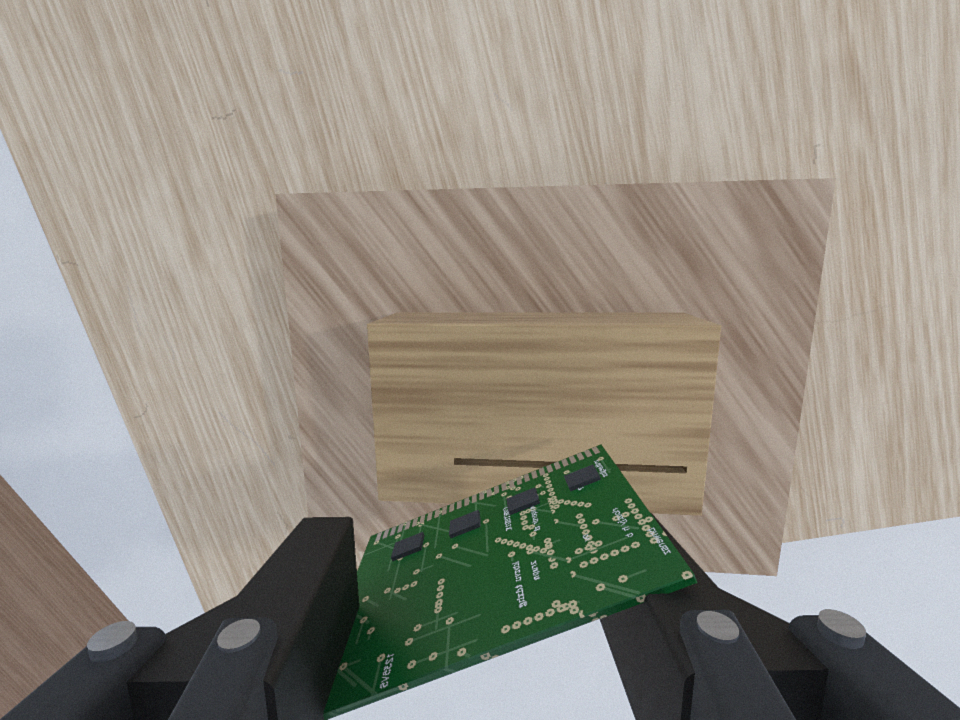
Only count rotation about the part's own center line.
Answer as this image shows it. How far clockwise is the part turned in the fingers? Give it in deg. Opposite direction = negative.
-23

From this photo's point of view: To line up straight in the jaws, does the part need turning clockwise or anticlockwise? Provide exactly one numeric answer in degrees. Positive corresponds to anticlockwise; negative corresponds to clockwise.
-23

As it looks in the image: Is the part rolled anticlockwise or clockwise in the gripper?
Anticlockwise

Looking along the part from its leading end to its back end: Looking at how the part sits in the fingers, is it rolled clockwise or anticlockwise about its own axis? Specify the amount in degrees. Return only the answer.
23° clockwise
